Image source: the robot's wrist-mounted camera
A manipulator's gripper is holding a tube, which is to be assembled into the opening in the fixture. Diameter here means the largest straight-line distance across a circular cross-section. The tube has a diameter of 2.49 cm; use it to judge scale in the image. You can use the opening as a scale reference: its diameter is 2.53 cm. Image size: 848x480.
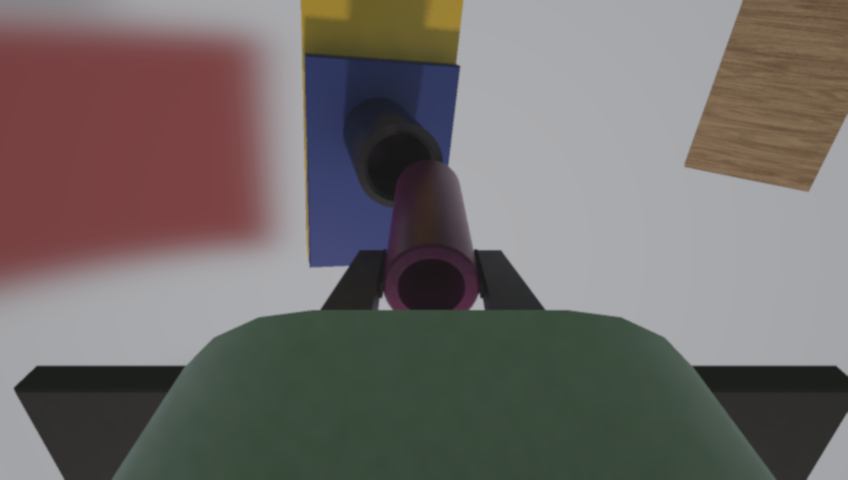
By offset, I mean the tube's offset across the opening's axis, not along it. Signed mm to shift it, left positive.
8.9 mm

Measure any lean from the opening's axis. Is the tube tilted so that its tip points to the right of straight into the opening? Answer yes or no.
yes

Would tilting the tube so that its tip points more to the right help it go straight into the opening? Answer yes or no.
no

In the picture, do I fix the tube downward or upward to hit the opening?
Fix it upward in the picture.
